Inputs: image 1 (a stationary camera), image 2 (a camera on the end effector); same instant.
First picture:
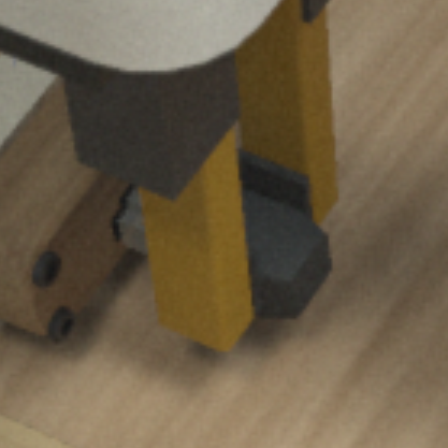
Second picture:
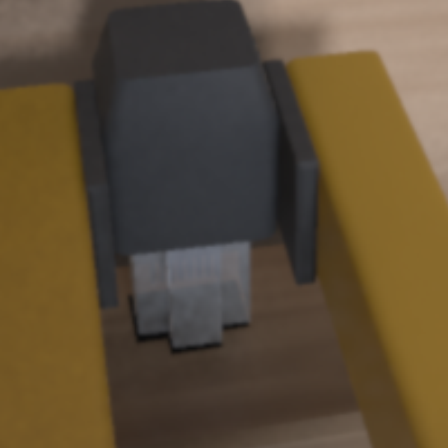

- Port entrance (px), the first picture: (131, 208)
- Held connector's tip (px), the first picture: (137, 209)
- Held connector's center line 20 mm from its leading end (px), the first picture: (235, 246)
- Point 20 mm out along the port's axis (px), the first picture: (229, 247)
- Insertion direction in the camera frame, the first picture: [-0.90, -0.32, 0.28]
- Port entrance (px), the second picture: (187, 310)
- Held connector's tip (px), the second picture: (190, 305)
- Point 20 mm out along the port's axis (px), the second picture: (181, 167)
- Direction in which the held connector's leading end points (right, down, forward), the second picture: [0.04, 0.80, 0.60]
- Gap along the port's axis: 1.4 mm
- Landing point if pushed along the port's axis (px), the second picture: (190, 314)
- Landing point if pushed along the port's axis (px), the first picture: (130, 206)
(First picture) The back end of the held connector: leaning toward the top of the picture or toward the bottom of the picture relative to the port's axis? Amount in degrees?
1° up
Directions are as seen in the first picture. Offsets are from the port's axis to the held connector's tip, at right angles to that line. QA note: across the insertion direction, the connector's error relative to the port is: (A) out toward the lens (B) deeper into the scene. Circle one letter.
A
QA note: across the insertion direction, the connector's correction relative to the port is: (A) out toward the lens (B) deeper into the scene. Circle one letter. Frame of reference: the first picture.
B
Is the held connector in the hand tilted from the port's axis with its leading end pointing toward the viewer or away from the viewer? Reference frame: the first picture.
Away
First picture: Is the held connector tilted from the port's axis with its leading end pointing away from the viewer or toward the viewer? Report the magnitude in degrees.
2° away
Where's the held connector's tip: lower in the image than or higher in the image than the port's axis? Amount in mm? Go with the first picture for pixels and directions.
0.2 mm higher
